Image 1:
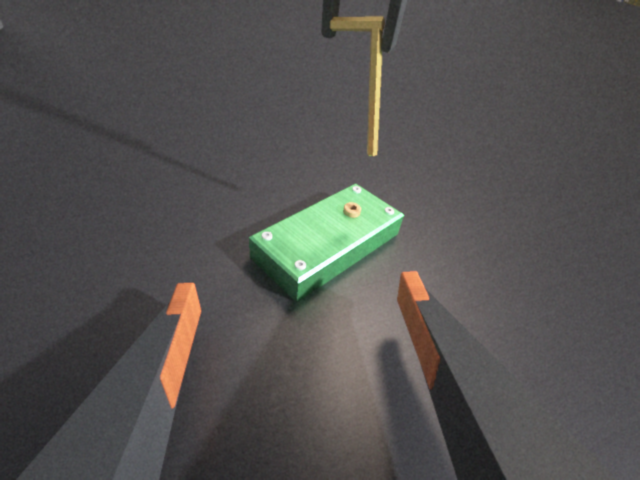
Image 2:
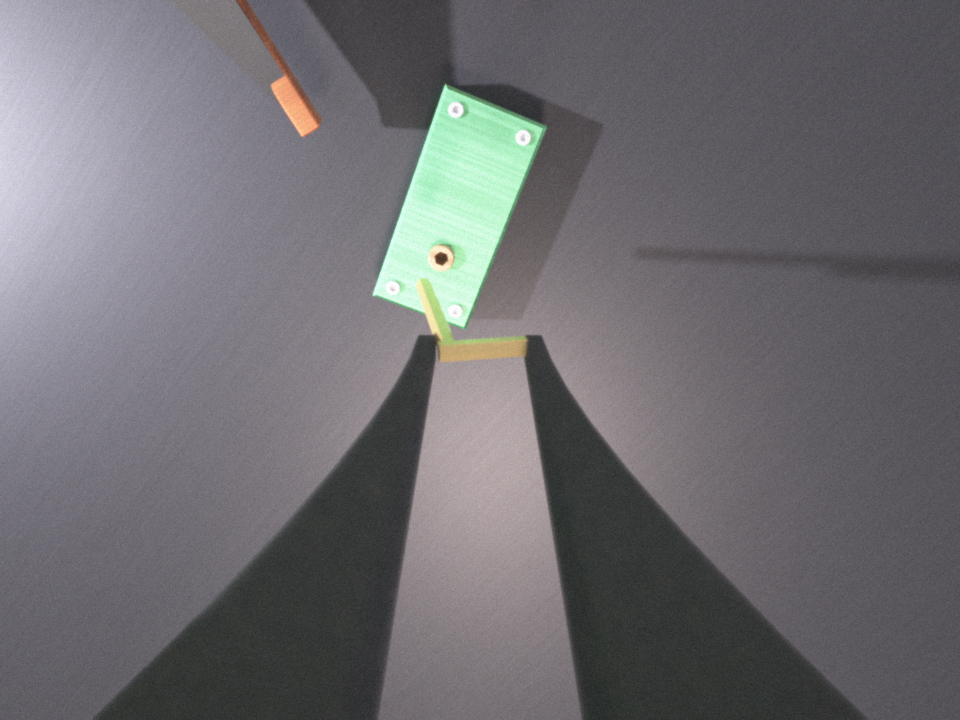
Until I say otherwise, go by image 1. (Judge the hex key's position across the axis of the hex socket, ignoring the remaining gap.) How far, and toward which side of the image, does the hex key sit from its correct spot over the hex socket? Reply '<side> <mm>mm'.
right 3.5mm
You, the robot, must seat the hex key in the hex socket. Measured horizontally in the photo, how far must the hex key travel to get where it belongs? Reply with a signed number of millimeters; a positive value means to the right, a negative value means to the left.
-3.5 mm
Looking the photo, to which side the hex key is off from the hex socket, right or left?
Right
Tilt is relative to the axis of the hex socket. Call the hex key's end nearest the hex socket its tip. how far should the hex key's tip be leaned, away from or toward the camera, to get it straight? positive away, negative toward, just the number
+5.9°
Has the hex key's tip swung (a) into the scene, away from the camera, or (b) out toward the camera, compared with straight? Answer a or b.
b
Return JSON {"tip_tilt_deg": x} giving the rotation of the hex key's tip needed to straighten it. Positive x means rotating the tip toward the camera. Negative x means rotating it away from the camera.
{"tip_tilt_deg": -5.9}
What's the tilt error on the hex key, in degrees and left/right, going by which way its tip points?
9.8° right
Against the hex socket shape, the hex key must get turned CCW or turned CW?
CW
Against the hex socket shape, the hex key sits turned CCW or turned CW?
CCW
